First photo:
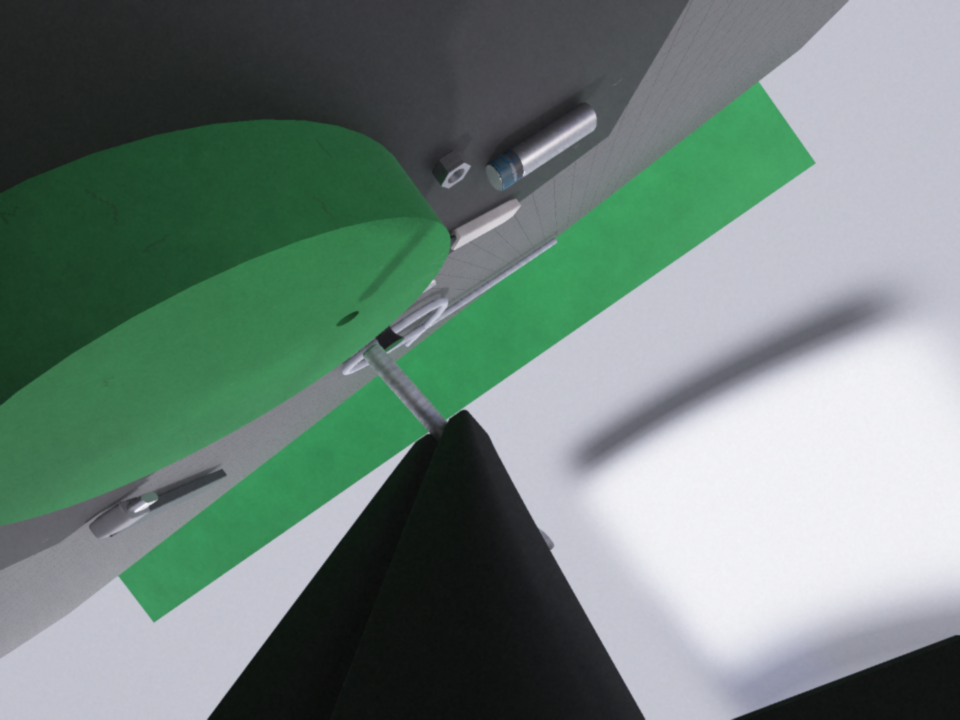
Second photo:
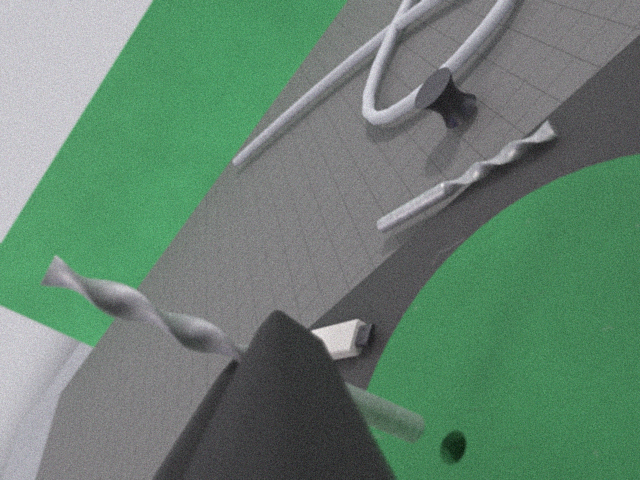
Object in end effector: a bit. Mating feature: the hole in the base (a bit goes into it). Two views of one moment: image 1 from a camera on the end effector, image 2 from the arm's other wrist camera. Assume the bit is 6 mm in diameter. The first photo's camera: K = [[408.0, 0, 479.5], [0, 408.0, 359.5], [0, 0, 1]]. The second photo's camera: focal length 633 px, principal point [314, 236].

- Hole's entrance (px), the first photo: [347, 318]
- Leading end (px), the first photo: [369, 349]
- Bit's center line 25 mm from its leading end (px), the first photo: [426, 413]
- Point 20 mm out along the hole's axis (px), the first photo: [388, 374]
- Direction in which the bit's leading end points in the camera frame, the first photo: [-0.66, -0.75, -0.04]
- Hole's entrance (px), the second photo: [452, 447]
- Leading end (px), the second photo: [417, 429]
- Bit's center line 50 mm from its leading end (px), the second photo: [202, 337]
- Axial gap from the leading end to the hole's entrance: 11 mm
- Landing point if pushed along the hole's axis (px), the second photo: [453, 448]
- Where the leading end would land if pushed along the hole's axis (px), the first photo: [347, 318]

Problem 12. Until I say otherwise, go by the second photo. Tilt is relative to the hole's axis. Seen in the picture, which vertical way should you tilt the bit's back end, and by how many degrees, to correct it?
Up, 3°

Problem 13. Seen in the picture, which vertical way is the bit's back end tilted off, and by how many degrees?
Down, 3°

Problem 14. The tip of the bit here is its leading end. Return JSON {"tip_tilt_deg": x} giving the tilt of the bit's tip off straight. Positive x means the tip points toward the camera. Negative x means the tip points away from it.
{"tip_tilt_deg": 4}

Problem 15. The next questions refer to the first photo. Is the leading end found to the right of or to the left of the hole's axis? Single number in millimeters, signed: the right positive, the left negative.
0
